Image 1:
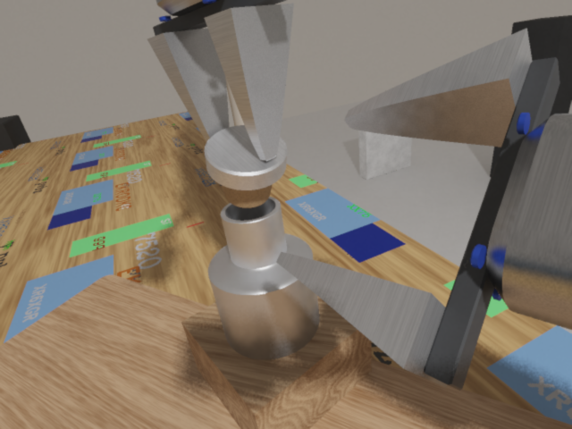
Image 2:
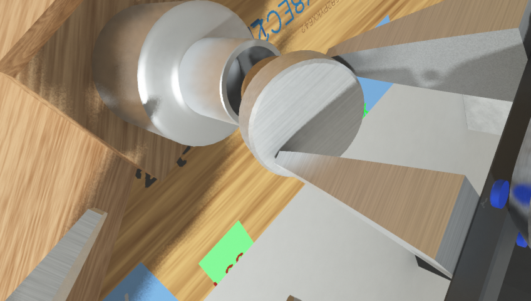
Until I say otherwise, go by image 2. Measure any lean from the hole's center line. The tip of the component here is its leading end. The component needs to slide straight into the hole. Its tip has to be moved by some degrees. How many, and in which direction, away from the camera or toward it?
16 degrees, toward the camera.

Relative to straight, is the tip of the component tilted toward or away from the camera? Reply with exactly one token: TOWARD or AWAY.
AWAY

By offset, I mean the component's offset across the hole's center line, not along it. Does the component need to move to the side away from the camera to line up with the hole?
Yes

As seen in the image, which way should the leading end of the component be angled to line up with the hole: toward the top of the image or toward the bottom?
bottom

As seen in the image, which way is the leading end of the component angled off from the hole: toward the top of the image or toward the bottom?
top

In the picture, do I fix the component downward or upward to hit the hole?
Fix it upward in the picture.

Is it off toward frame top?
No

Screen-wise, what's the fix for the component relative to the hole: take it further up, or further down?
Take it further up on the screen.
